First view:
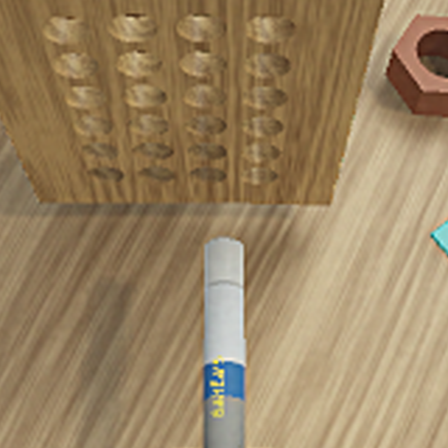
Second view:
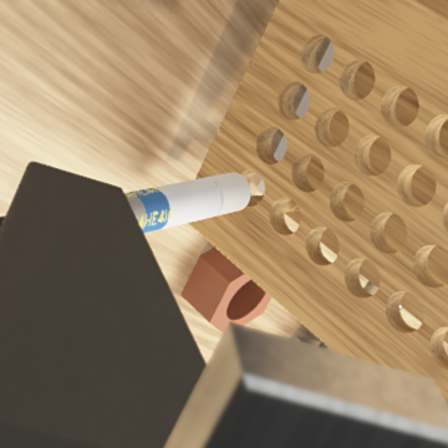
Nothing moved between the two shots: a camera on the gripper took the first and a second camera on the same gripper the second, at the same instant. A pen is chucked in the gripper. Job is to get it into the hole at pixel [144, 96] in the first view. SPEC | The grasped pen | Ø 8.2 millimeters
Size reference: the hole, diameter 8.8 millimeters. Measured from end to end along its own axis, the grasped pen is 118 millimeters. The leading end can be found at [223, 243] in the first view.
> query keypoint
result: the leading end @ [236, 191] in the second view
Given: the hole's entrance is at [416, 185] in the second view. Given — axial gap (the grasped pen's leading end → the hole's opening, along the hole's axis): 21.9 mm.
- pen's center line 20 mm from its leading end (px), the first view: [223, 329]
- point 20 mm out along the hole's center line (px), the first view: [138, 186]
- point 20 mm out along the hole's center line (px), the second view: [361, 189]
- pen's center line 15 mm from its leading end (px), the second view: [195, 200]
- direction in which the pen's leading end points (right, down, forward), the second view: [0.69, -0.13, 0.71]
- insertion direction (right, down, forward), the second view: [0.75, -0.05, 0.65]
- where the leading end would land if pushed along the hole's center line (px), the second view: [298, 187]
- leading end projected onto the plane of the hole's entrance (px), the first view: [226, 152]

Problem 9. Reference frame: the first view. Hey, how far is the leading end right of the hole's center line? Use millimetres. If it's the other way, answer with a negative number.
17

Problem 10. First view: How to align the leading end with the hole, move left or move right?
left

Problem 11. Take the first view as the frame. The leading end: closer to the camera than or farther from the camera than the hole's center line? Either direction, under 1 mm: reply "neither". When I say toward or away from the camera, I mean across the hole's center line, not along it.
farther

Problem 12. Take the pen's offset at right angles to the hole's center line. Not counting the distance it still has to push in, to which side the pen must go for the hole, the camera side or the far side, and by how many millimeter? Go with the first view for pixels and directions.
To the camera side, 23 mm.

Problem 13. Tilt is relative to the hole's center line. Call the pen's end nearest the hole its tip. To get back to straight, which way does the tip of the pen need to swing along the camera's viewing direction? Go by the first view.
Toward the camera

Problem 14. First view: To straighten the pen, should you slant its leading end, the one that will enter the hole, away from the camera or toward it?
toward

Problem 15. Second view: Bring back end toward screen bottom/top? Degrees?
Toward screen top, 5°

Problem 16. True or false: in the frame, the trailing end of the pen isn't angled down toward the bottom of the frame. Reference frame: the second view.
False

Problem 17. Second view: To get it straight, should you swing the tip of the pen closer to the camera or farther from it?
closer

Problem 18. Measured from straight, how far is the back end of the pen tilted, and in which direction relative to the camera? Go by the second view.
5°, toward the camera
